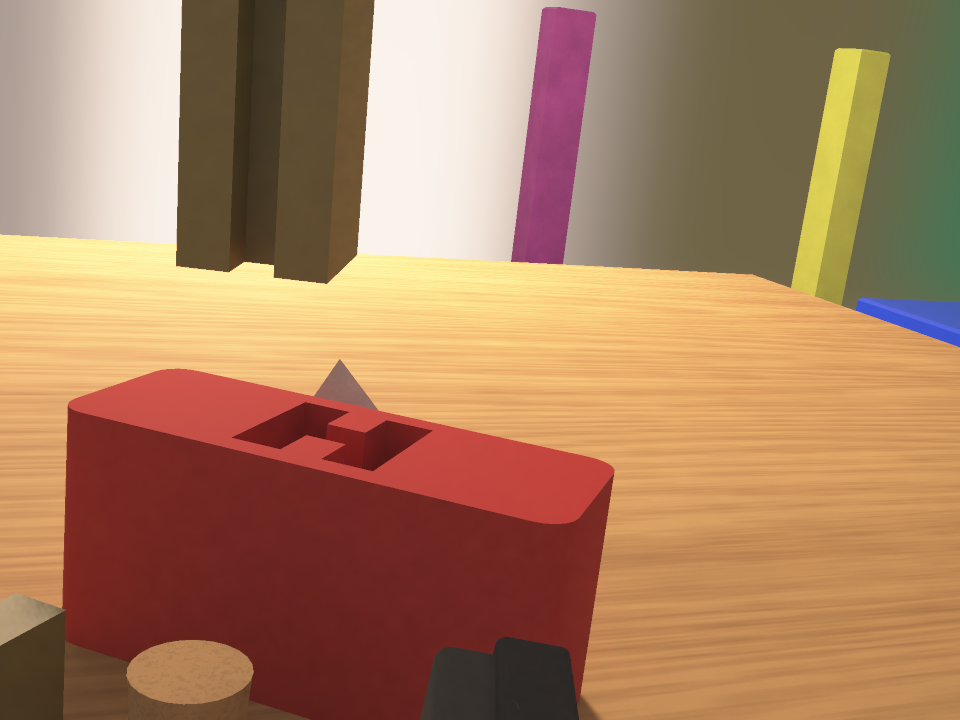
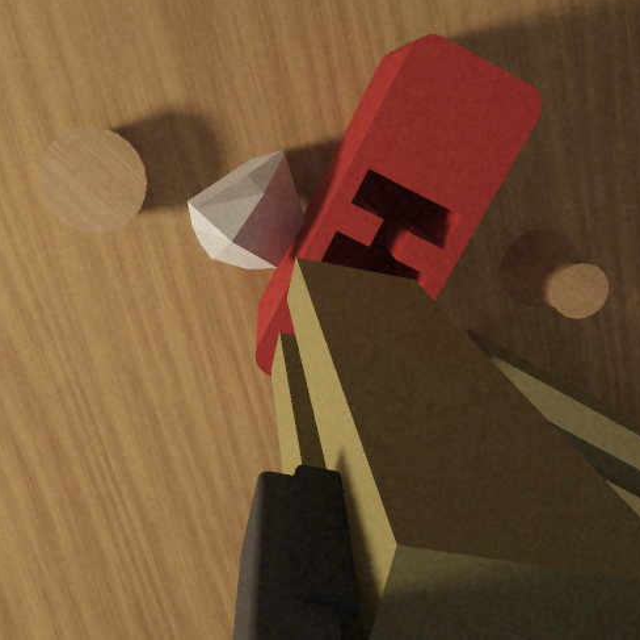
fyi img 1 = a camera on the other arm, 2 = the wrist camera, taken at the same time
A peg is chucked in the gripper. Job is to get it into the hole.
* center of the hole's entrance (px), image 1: [336, 433]
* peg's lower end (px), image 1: [271, 260]
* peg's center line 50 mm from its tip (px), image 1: [280, 66]
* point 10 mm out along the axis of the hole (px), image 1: [339, 396]
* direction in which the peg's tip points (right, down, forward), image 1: [-0.10, 0.95, 0.28]
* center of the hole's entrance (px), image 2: [390, 240]
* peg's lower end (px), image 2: [342, 326]
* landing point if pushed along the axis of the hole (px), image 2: [331, 294]
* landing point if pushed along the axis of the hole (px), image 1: [261, 403]
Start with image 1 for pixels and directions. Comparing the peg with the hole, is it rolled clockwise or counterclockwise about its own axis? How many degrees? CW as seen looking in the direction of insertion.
counterclockwise, 15°
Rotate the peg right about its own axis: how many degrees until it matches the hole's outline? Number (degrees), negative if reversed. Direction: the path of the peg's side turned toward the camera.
-15
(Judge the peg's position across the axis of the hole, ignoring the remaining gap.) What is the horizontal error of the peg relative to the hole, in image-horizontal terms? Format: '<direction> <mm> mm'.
left 20.2 mm
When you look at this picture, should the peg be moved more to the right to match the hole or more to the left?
right
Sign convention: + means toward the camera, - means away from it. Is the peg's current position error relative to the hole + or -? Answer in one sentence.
The error is -.
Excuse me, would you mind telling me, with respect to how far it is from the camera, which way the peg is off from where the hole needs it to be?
Too far from the camera
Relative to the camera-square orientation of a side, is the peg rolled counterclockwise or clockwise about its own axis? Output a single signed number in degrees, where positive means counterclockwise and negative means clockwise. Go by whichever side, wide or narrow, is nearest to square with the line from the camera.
-15
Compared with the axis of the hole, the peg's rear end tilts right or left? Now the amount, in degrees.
left, 1°
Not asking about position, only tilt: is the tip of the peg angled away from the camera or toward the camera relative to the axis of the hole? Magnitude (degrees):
away, 2°
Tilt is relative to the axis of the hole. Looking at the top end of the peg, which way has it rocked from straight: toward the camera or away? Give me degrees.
Toward the camera, 2°
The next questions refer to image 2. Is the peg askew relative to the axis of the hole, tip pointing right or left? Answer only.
left
